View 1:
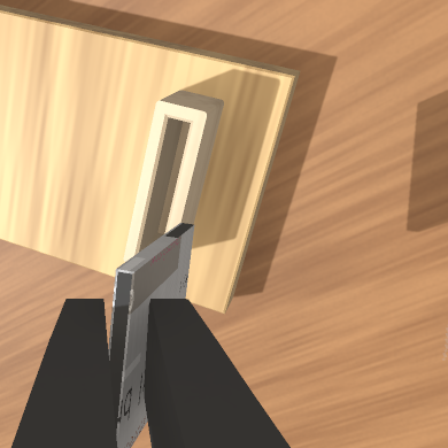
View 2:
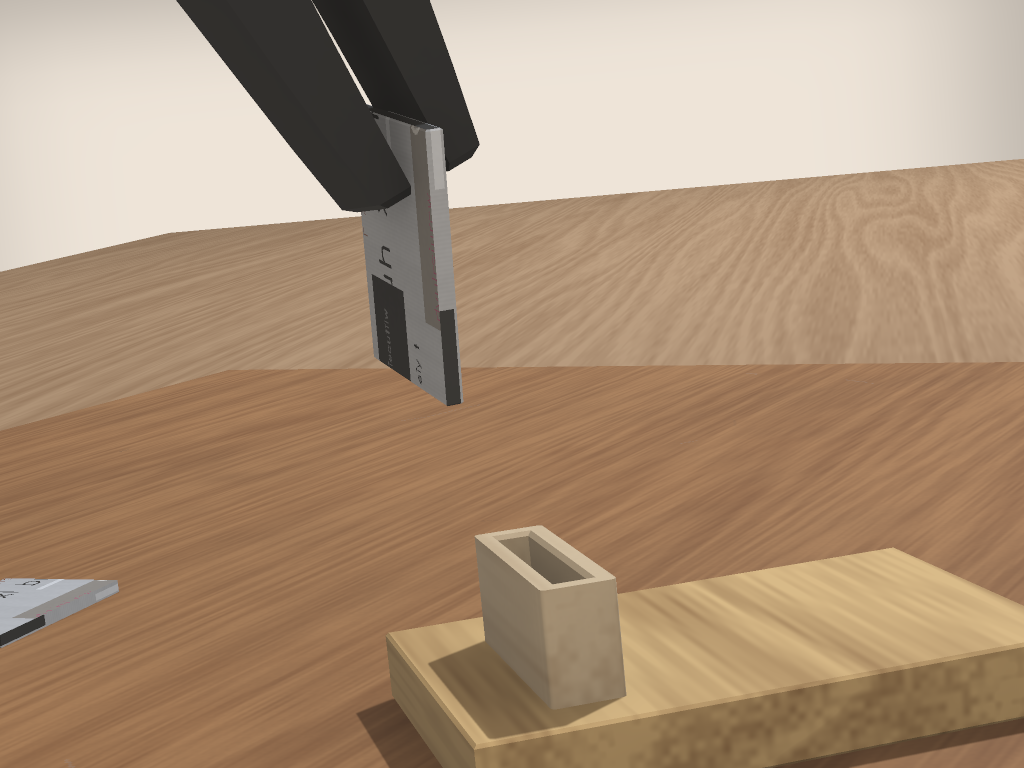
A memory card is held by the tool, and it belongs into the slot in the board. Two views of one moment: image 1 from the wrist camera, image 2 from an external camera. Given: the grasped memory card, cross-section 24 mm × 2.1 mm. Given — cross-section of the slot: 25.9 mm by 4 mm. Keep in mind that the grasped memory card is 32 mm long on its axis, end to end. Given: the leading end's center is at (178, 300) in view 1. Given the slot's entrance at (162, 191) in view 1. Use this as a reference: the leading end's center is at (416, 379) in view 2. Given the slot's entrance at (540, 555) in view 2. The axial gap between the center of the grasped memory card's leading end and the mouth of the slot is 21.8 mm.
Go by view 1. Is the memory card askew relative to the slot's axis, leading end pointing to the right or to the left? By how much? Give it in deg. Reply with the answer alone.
Left, 2 degrees
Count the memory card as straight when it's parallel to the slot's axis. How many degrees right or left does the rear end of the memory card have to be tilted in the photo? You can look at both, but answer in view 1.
2° left.
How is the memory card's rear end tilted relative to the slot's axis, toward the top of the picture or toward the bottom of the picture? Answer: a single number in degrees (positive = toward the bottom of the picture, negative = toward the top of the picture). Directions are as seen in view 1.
-9
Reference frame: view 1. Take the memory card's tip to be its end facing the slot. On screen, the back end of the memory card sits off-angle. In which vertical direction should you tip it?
Down
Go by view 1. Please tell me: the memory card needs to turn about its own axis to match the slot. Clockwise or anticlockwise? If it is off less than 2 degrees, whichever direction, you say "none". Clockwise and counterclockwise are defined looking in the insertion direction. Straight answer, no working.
Clockwise
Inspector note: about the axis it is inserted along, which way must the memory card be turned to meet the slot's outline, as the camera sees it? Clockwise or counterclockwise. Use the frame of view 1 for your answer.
clockwise
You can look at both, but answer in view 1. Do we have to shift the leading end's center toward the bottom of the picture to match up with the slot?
No
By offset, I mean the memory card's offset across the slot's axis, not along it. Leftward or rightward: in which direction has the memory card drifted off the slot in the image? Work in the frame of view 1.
Rightward
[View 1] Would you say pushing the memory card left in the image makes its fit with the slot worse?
No
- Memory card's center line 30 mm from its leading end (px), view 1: (119, 369)
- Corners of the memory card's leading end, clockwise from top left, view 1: (180, 222), (194, 224), (176, 375), (163, 372)
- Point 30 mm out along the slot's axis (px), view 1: (101, 246)
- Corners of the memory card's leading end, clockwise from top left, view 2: (374, 358), (389, 355), (463, 403), (446, 407)
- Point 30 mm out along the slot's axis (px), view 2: (516, 307)
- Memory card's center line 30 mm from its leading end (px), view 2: (396, 133)
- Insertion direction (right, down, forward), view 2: [0.10, 0.98, 0.15]
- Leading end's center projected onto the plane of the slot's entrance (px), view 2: (435, 555)
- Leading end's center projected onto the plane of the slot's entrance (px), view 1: (210, 252)
